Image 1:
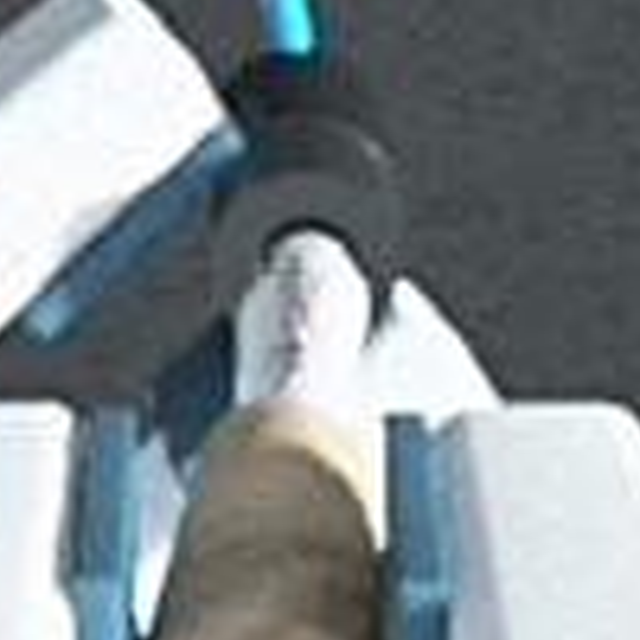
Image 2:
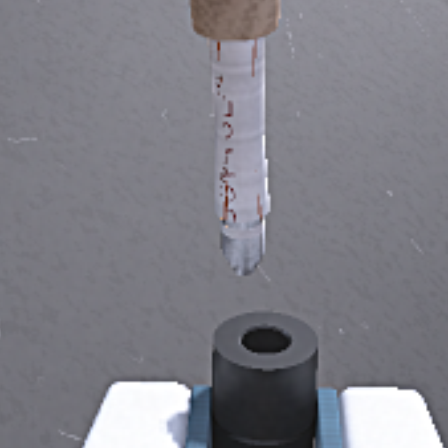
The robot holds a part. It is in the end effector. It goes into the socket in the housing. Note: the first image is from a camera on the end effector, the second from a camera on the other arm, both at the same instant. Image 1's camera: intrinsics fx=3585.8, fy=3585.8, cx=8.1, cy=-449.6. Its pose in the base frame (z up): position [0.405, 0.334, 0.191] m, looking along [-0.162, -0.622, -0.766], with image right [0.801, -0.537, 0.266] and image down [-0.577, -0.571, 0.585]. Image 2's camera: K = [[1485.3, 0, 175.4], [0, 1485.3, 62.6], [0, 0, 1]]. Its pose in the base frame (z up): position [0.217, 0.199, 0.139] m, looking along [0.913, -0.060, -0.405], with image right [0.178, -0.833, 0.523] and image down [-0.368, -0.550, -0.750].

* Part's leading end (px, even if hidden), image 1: (309, 256)
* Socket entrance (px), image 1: (306, 263)
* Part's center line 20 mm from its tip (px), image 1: (293, 399)
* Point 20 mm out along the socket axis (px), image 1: (313, 402)
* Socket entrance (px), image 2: (265, 339)
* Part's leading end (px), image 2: (244, 269)
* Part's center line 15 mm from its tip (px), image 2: (240, 150)
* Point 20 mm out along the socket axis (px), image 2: (269, 178)
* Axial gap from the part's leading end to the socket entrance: 7 mm
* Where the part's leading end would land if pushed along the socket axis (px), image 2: (243, 327)
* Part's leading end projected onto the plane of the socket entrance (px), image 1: (306, 209)

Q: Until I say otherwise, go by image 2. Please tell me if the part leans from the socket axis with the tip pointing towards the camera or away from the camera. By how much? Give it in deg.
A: Away, 2.6°

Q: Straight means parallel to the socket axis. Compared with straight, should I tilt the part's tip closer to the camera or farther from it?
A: Closer to the camera.

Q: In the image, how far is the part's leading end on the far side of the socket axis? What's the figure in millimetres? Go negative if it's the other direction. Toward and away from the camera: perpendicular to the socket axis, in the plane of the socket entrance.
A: 2

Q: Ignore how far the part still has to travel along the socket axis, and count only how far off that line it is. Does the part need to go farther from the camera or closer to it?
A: Closer to the camera, by 2 mm.
